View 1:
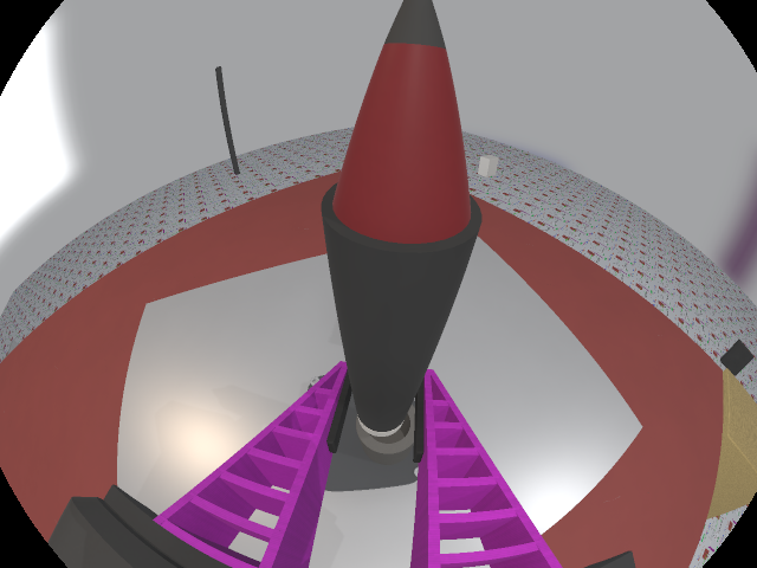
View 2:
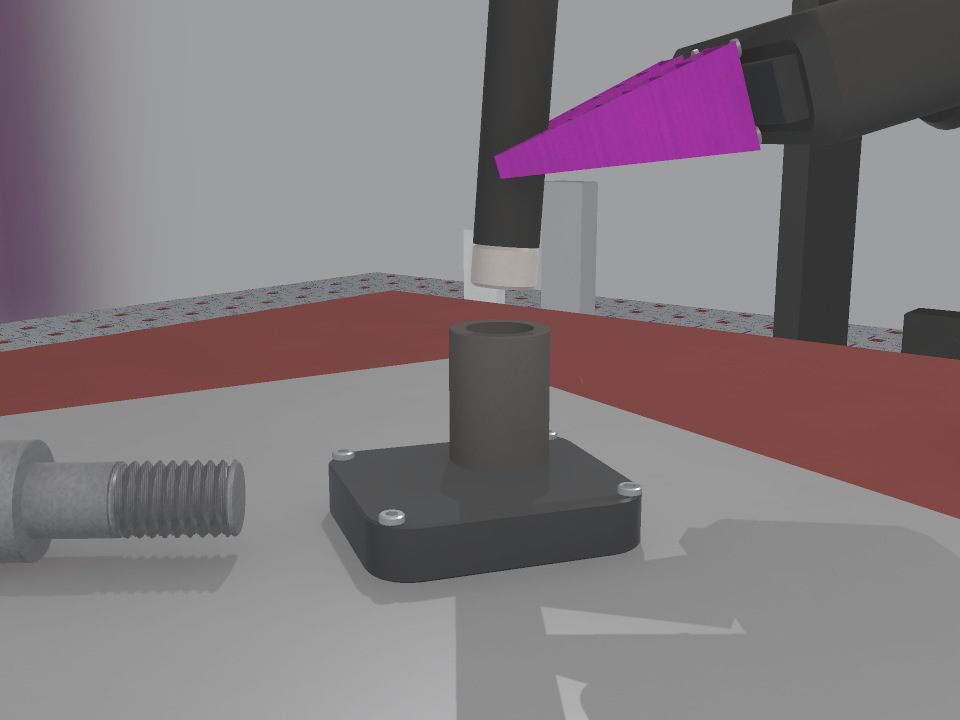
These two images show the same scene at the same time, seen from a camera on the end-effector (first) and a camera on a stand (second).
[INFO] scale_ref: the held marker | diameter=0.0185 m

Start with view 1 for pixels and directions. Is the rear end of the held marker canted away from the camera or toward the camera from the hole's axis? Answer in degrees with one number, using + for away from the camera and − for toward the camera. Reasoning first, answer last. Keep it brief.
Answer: Bottom at (381, 415)
50 mm back along its center line: (386, 365)
If it were straight, that would be at (379, 351)
The difference has a component of 13.4 px toward the camera
At about 3.53 px/mm, that's 13.4 / 3.53 = 3.8 mm
Its rear end leans asin(3.8 / 50) = 4° that way, so its bottom points away from the camera
=> -4
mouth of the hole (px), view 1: (388, 423)
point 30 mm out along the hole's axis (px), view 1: (389, 398)
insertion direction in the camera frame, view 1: [0.00, 0.73, 0.68]
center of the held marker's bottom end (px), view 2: (503, 286)
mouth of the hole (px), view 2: (499, 327)
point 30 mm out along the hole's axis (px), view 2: (500, 221)
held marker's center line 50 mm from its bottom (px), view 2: (516, 103)
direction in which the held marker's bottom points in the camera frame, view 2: [-0.07, 0.99, 0.16]
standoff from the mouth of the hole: 12.1 mm
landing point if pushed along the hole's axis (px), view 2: (502, 329)
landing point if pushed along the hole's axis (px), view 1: (381, 423)
